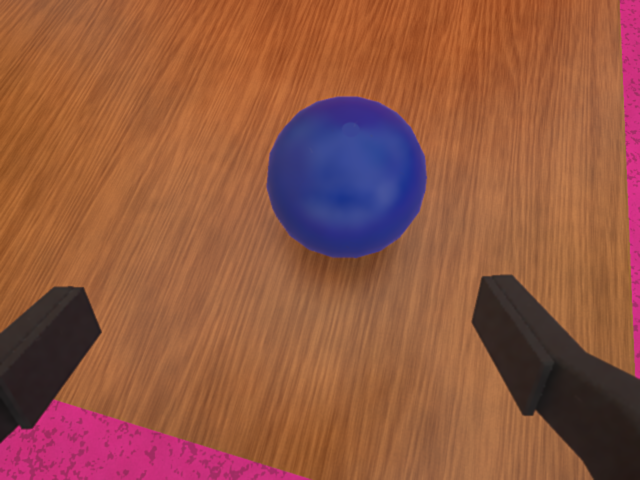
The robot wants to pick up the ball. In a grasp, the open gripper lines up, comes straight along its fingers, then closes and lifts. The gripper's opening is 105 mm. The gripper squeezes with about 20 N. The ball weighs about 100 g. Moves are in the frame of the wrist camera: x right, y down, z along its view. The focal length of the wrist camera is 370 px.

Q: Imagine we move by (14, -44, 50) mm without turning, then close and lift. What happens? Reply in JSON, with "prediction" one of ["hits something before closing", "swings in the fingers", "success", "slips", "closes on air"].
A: {"prediction": "success"}

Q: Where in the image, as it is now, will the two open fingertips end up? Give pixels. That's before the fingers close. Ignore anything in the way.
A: (203, 180) and (458, 173)

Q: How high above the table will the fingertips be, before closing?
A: 46 mm

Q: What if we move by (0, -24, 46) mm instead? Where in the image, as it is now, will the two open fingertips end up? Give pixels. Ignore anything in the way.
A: (164, 227) and (427, 221)

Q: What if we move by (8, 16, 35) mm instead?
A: (172, 335) and (456, 327)

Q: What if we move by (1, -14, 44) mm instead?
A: (164, 252) and (430, 245)

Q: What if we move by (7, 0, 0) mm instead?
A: (119, 309) and (500, 299)

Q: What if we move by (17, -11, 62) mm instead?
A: (217, 258) and (455, 252)

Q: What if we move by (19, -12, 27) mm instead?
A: (196, 259) and (497, 251)

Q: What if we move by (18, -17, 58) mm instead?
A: (218, 245) and (461, 238)
